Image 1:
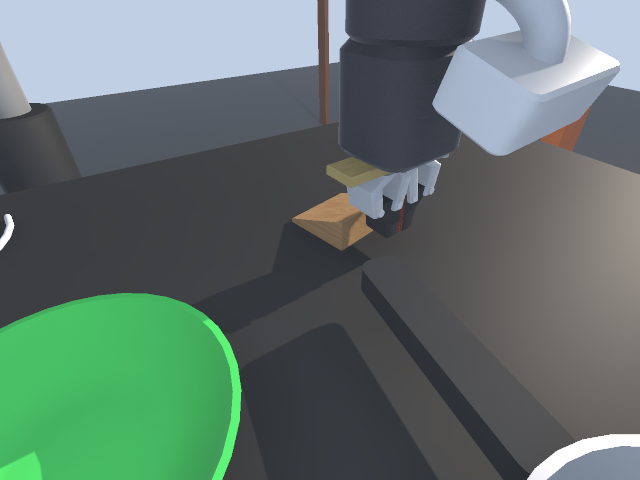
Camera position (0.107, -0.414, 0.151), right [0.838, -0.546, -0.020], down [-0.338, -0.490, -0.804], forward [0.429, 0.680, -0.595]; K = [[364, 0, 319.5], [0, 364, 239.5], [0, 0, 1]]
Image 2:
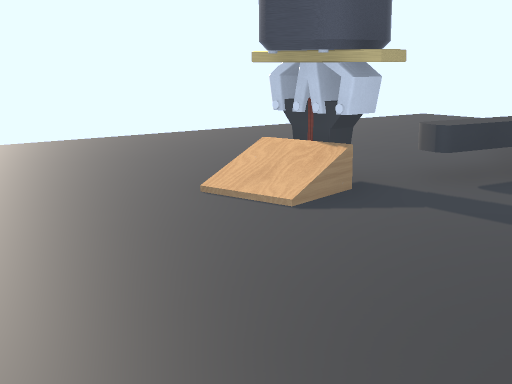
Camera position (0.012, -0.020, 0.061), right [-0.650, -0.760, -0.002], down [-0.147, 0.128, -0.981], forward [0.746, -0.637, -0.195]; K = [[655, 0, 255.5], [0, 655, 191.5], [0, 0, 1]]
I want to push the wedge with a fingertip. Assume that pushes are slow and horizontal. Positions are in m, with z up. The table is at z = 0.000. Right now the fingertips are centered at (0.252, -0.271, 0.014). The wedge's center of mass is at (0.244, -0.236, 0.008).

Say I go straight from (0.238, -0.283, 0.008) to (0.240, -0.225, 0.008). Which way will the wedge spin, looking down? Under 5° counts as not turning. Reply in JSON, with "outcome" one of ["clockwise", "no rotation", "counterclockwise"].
{"outcome": "clockwise"}
